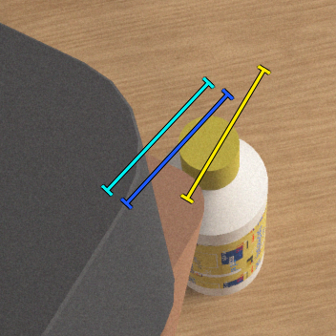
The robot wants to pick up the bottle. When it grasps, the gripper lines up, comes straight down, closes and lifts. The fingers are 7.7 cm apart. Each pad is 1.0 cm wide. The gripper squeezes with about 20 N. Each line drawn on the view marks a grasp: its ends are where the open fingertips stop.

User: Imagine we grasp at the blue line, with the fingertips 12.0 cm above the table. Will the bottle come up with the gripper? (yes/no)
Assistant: no
